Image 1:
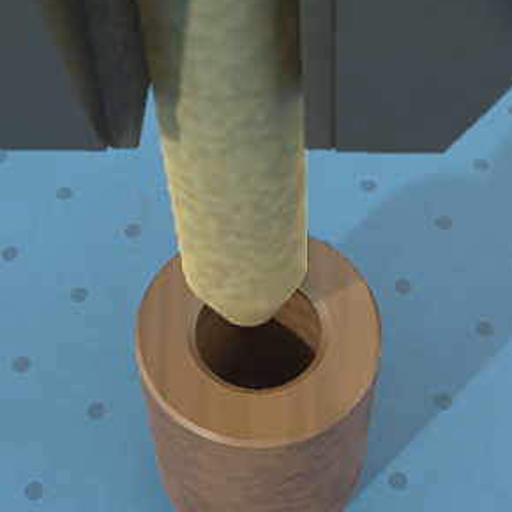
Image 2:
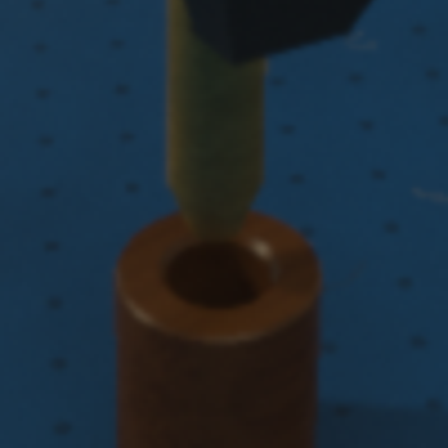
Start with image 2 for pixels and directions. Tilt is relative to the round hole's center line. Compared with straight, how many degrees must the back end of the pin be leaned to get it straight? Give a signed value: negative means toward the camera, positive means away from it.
-2.0°
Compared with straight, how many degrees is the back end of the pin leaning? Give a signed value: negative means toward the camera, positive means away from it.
+2.0°
